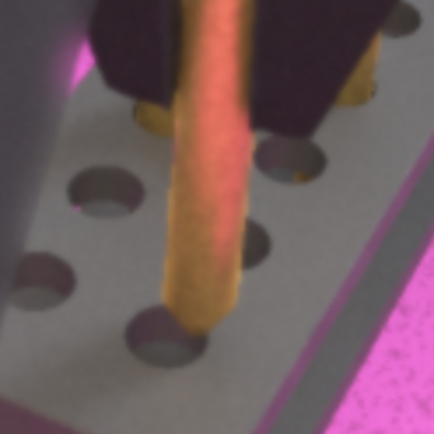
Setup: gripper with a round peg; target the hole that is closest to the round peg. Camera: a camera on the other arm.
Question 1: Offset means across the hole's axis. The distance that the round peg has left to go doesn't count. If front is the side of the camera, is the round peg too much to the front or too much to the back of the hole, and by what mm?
Too much to the back, 2 mm.
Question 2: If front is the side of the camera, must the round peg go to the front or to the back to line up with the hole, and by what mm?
To the front, 2 mm.
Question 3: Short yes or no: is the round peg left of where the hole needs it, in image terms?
No
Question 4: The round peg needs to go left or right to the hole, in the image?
Left
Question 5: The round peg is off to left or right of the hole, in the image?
Right
